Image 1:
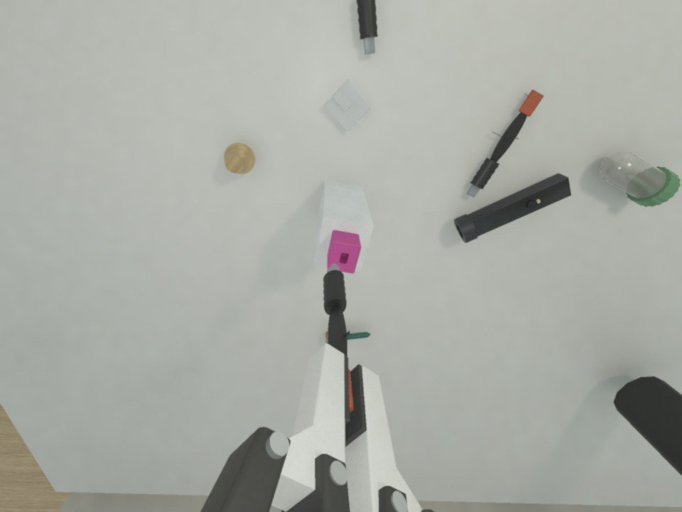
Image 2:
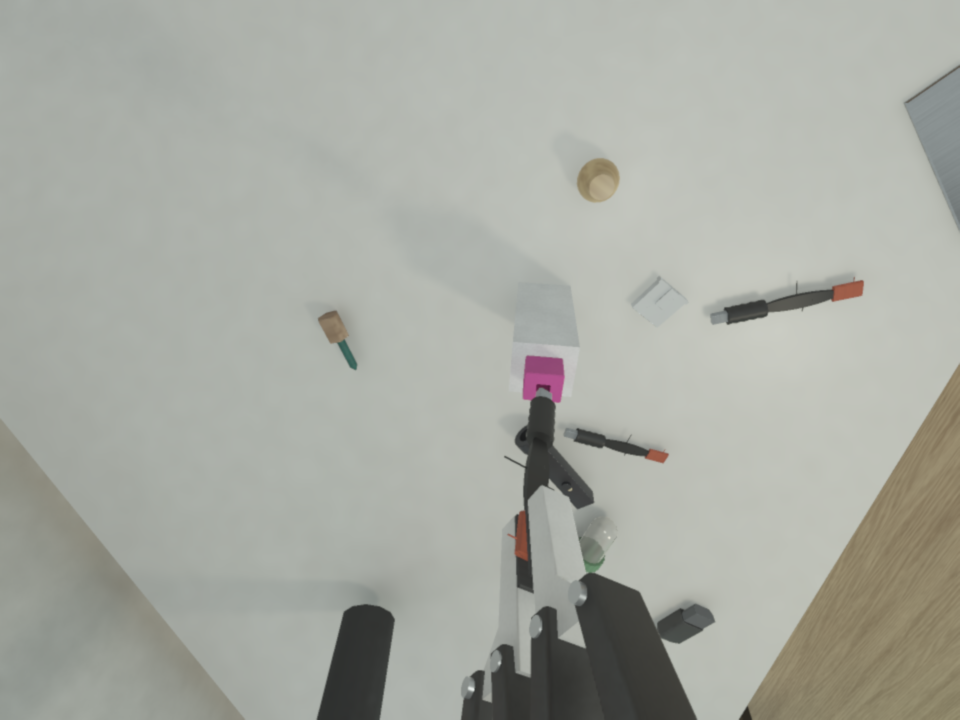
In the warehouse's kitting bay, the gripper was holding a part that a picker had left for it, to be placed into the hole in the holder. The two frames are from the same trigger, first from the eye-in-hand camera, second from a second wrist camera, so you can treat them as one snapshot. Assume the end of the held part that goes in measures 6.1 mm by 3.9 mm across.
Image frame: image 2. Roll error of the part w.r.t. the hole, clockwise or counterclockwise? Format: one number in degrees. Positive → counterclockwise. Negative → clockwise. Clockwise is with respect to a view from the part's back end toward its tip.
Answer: -27
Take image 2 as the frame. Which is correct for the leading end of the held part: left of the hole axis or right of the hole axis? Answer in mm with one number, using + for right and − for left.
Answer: 0.4
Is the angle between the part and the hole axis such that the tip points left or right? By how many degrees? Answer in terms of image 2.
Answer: 4° right
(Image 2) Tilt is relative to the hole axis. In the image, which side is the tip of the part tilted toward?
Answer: Right
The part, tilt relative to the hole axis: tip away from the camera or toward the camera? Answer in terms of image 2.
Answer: Toward
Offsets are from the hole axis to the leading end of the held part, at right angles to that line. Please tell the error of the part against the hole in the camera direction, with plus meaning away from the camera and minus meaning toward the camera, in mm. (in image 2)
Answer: -5.9 mm
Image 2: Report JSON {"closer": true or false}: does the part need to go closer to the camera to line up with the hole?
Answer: {"closer": false}
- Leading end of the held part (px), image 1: (333, 268)
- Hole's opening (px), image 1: (343, 258)
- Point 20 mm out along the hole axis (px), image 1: (345, 279)
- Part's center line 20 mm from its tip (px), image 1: (334, 295)
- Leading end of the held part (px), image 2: (544, 393)
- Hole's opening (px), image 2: (543, 388)
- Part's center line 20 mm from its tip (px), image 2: (541, 426)
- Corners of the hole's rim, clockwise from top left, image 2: (536, 383), (551, 385), (549, 392), (535, 391)
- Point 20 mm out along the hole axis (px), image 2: (543, 417)
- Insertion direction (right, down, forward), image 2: [0.11, -0.54, 0.84]
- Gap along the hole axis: 11.6 mm
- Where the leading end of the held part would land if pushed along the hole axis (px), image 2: (543, 377)
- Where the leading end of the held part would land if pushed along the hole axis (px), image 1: (332, 257)
